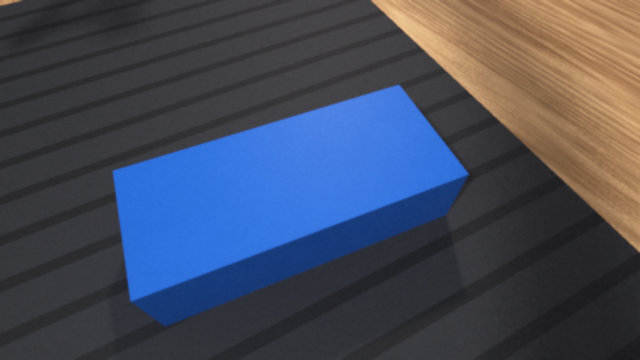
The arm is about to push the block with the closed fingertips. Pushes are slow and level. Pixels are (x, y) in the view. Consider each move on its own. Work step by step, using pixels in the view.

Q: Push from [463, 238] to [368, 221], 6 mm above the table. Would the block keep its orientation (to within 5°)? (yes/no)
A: Center of mass: [292, 194]
The line of the push goes through the center of mass.
The fingertip meets that side 55° from head-on, so it slides along it, and the force ends up right of the center of mass.
That turns it counterclockwise.
Answer: no

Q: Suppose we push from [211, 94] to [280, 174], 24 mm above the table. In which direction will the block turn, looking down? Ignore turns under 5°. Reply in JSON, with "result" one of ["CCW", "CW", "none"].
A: Center of mass: [292, 194]
The line of the push goes through the center of mass.
That leaves almost no lever to turn it.
Answer: {"result": "none"}

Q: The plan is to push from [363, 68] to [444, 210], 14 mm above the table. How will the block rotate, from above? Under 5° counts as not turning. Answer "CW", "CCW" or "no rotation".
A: Center of mass: [292, 194]
Looking along the push, its line passes 64 mm left of the center of mass.
Pushing on the left turns it clockwise.
Answer: CW

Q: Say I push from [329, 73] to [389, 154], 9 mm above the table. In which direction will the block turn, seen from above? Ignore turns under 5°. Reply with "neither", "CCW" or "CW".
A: Center of mass: [292, 194]
Looking along the push, its line passes 57 mm left of the center of mass.
Pushing on the left turns it clockwise.
Answer: CW

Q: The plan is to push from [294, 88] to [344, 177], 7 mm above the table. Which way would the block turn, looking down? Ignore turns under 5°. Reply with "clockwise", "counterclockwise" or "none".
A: Center of mass: [292, 194]
Looking along the push, its line passes 29 mm left of the center of mass.
Pushing on the left turns it clockwise.
Answer: clockwise

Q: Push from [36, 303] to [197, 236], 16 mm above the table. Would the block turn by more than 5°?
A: Center of mass: [292, 194]
The line of the push goes through the center of mass.
That leaves almost no lever to turn it.
Answer: No
